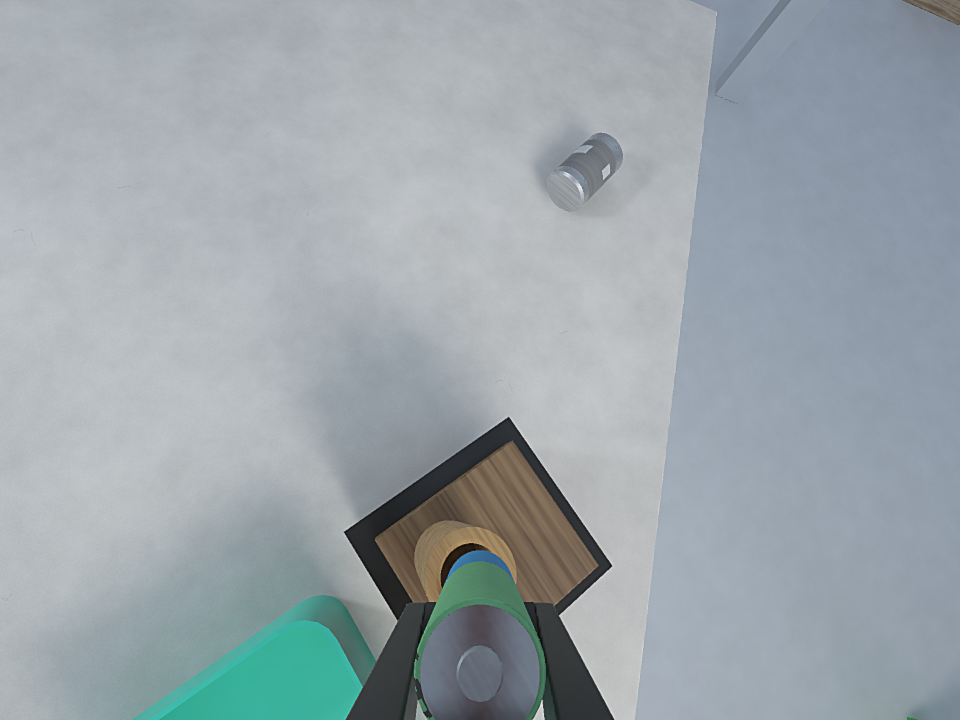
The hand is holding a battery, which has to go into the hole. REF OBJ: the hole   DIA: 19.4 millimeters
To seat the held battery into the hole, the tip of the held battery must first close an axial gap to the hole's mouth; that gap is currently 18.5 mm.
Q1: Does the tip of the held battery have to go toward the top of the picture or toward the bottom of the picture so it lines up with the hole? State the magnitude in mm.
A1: 0.3 mm down
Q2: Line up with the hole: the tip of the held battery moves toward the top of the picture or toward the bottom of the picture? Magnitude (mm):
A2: 0.3 mm down
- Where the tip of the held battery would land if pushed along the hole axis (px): (468, 575)
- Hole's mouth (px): (471, 576)
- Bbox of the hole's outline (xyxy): [441, 543, 501, 611]
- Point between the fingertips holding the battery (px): (480, 611)
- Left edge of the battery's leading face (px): (446, 586)
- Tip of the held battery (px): (480, 586)
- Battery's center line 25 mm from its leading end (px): (480, 606)
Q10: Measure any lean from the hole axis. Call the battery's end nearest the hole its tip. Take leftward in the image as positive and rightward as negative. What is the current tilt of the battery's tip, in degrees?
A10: -11°
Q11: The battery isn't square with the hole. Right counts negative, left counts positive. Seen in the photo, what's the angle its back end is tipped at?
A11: 11°
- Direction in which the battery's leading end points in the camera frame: [0.00, 0.30, 0.95]
